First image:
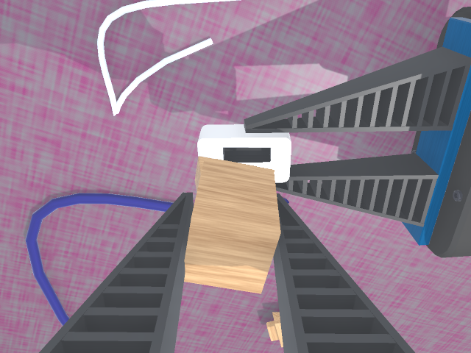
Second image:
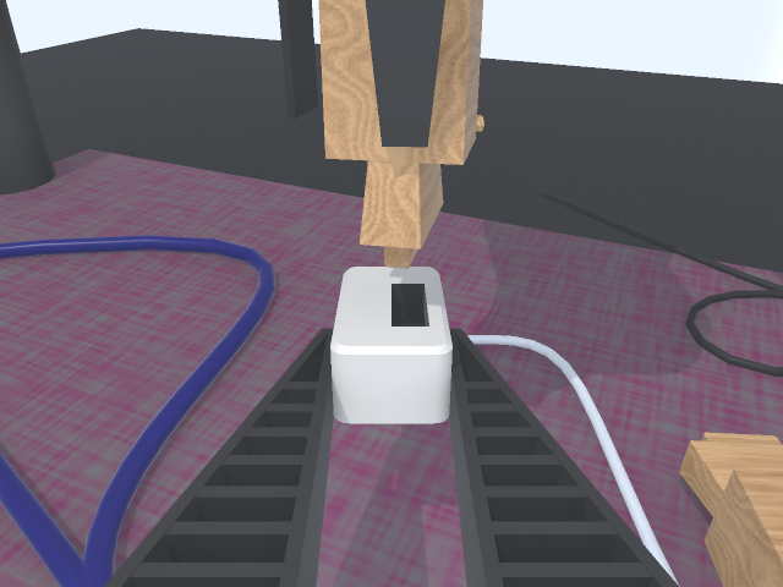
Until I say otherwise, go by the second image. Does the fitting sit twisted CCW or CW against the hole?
It sits twisted 12° CW.
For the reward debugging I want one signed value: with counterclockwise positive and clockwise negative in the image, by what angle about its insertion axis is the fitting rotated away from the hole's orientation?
-12°
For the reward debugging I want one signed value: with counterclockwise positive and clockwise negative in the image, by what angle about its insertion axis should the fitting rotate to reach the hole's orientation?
12°
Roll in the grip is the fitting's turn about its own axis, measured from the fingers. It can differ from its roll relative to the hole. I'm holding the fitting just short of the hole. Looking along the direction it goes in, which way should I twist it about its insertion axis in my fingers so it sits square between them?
Counterclockwise
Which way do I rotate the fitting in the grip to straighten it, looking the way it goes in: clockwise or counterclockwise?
counterclockwise
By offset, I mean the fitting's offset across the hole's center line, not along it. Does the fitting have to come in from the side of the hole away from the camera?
Yes
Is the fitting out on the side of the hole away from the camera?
Yes
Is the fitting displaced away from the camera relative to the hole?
Yes
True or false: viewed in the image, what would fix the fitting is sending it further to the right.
True
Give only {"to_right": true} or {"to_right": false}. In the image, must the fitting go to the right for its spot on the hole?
{"to_right": true}
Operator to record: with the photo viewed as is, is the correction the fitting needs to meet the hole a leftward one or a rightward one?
Rightward
